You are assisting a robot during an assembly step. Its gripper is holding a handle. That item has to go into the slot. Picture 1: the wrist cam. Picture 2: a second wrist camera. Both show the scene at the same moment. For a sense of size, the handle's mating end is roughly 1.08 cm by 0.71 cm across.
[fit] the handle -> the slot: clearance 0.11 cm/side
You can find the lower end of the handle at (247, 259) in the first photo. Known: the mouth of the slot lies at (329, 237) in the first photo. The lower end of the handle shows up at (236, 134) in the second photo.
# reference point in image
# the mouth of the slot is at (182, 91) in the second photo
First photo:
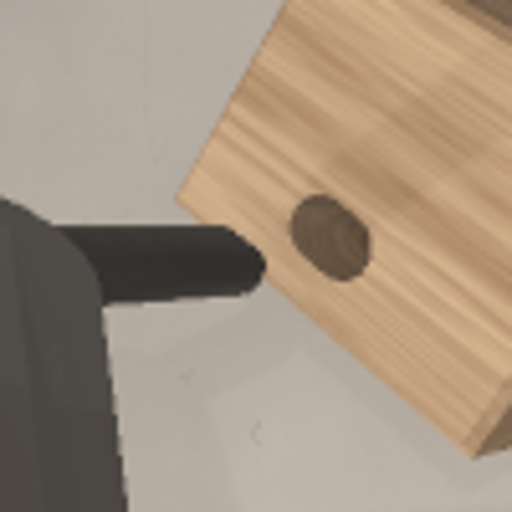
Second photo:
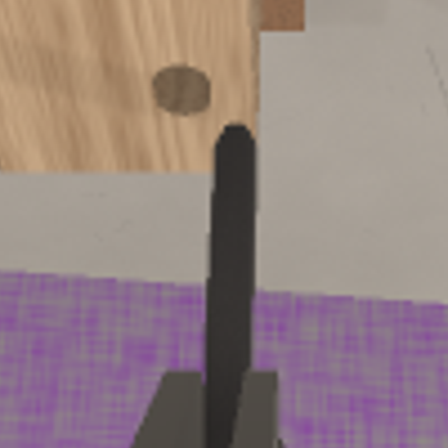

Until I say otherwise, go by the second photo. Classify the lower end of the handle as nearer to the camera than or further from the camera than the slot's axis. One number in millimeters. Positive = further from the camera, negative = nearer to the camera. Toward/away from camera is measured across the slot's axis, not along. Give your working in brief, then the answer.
The second photo: leading end at (236, 134), slot at (182, 91)
The first photo: leading end at (247, 259), slot at (329, 237)
Let g be the gap along the axis, d the offset away from the second photo's camera, and s the offset to the right in the second photo
s ≈ 9.3 mm
In the second photo it looks 6.4 mm out along the axis: 0.78 g + 0.62 d - 0.02 s = 6.4
In the first photo it looks 2.6 mm across the axis (down is positive): -0.68 d + 0.73 s = 2.6
Solving: g = 3.5 mm, d = 6.2 mm
So: 6.2

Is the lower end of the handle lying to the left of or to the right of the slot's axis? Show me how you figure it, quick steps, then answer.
Leading end at (236, 134), slot at (182, 91)
Gap along the axis ≈ 3.6 mm
Pushed straight in, it lands at (237, 117)
Its miss has a component of 56.3 px to the right
Scale that way ≈ 6.06 px/mm
Offset = 56.3 / 6.06 = 9.3 mm
So: Right

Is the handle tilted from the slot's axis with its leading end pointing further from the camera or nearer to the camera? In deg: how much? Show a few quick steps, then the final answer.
Leading end at (236, 134)
50 mm back along its center line: (226, 413)
If it were straight, that would be at (226, 413)
The difference has a component of 0.1 px further from the camera
At about 2.79 px/mm, that's 0.1 / 2.79 = 0.0 mm
Its rear end leans asin(0.0 / 50) = 0° that way
So: 0 degrees
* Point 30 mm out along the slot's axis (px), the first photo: (198, 240)
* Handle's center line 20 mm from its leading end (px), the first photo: (158, 263)
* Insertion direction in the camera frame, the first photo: [0.66, 0.09, 0.74]
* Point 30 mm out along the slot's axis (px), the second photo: (171, 248)
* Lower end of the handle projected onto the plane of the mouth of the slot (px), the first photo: (261, 258)

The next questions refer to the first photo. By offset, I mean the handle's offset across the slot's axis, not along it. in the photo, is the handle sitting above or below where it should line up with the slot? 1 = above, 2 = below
2

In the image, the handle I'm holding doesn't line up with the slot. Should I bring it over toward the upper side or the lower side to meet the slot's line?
upper
